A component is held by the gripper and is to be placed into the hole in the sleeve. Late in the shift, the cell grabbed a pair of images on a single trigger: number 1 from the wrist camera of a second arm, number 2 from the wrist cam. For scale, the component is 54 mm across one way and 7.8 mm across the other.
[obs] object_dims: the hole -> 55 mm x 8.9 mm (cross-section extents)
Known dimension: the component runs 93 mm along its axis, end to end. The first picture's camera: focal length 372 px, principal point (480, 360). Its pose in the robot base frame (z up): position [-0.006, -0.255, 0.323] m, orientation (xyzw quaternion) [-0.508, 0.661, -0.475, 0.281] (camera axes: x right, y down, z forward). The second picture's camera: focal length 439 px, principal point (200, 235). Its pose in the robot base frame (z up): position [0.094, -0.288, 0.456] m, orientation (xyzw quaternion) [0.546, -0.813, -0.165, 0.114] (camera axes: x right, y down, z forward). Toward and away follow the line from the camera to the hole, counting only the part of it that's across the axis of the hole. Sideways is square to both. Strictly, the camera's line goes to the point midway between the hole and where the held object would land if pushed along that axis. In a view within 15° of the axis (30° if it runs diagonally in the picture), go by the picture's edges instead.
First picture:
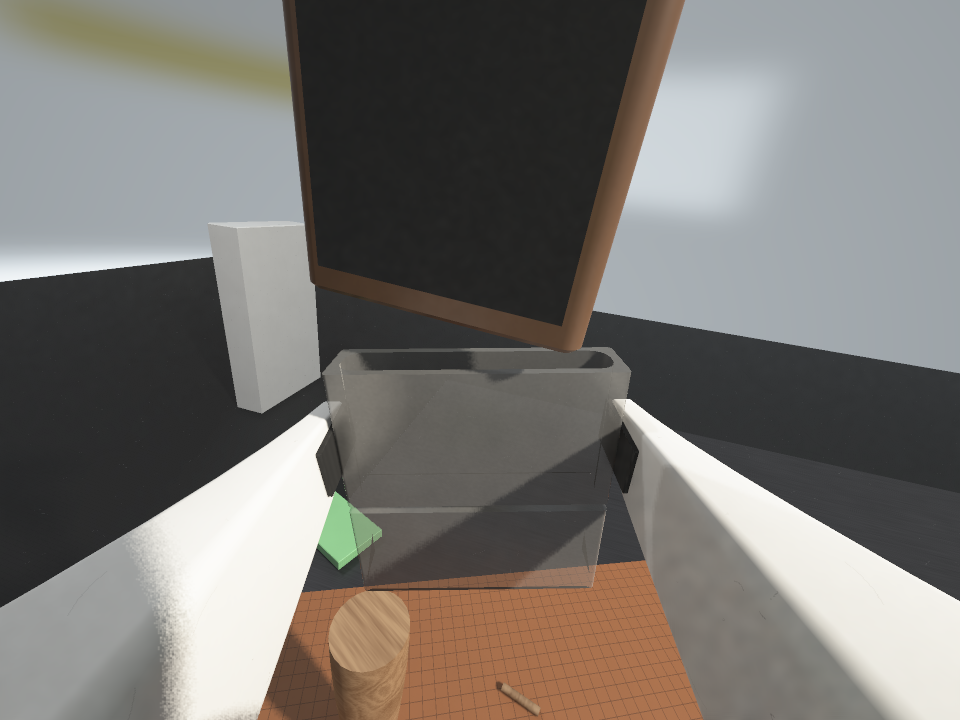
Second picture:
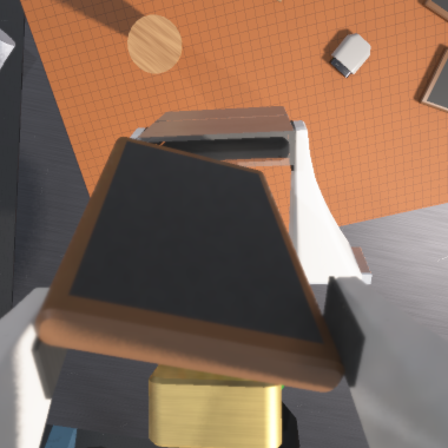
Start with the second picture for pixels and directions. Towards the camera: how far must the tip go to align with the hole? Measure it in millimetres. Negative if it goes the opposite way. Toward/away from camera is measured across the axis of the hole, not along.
4.5

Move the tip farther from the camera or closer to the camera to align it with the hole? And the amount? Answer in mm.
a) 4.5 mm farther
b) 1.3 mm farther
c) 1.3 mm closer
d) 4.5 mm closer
d

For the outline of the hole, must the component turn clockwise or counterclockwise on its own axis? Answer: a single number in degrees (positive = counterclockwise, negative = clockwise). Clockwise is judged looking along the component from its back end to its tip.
19

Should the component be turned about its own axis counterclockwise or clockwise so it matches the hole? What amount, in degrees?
counterclockwise, 19°

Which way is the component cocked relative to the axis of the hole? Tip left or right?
left

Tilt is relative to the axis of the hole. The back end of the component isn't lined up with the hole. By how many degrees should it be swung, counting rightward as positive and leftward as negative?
-9°

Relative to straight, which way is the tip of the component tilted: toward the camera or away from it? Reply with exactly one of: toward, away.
toward

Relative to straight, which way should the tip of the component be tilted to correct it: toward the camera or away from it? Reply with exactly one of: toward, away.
away

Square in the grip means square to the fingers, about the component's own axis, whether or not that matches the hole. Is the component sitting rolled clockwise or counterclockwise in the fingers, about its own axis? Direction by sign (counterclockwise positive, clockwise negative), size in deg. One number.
-17
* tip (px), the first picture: (437, 312)
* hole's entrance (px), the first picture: (477, 360)
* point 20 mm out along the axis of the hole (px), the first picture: (476, 259)
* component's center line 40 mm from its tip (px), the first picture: (458, 40)
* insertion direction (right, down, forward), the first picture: [0.00, 0.91, 0.41]
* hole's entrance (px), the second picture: (214, 151)
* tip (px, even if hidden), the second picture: (191, 163)
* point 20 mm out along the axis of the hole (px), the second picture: (209, 165)
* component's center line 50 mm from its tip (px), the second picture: (193, 232)
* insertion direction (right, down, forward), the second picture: [0.11, -0.41, 0.90]
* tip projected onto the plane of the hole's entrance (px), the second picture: (194, 155)
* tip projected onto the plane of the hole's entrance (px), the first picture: (440, 363)
